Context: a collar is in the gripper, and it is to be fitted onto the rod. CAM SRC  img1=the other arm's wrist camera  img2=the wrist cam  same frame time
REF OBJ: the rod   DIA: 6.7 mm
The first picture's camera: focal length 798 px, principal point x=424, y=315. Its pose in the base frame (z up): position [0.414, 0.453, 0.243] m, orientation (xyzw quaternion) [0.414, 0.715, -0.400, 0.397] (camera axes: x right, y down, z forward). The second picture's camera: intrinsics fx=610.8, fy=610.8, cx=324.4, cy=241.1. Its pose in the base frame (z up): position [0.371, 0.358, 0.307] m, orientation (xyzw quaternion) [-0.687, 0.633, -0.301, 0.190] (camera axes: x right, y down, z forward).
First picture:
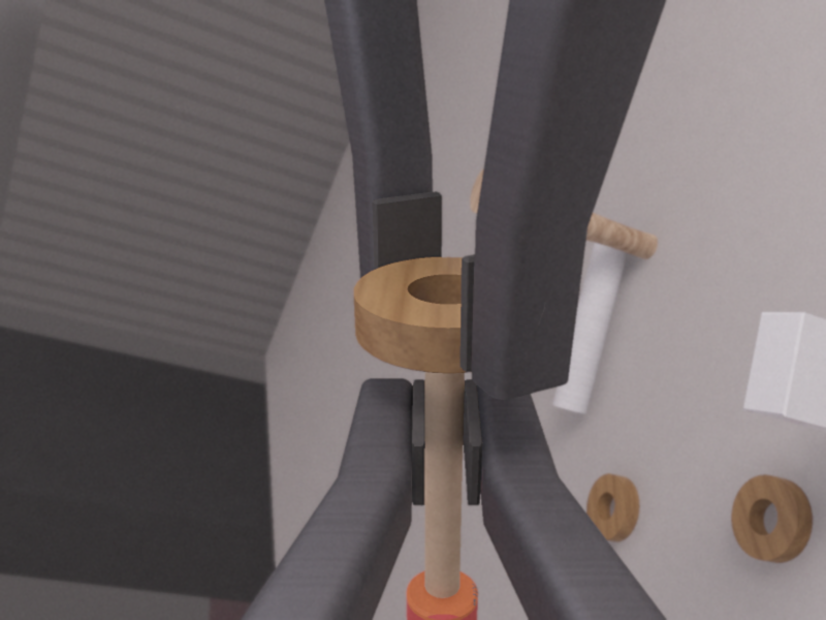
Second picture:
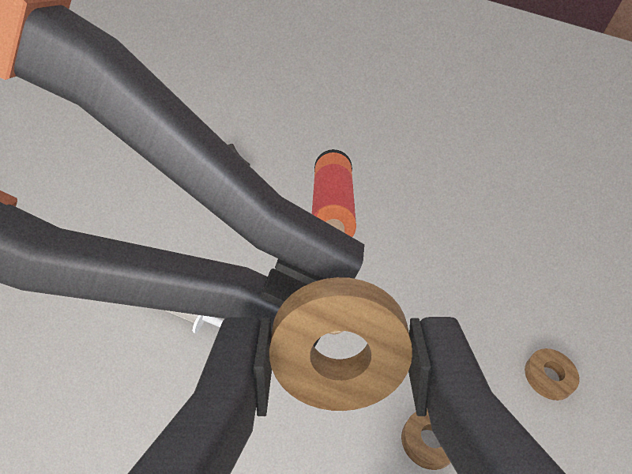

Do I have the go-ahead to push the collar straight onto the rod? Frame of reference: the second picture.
Yes. It's lined up and straight, so slide it straight on.
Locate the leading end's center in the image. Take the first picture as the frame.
x=447, y=331
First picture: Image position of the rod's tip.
x=445, y=347
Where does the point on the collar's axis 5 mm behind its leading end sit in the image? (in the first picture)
x=448, y=303
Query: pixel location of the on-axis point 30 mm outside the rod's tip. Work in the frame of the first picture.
x=447, y=168
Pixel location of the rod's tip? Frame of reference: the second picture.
x=333, y=325
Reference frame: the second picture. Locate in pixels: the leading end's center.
x=339, y=335
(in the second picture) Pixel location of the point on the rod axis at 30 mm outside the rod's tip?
x=334, y=418
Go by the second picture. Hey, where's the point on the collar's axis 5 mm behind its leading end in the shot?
x=340, y=348
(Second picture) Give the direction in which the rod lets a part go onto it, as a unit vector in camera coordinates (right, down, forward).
[0.01, -0.45, 0.89]
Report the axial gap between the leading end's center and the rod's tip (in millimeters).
2.2
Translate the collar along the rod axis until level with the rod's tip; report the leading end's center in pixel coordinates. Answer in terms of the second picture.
x=339, y=329
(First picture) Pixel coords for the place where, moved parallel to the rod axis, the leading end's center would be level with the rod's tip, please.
x=447, y=343
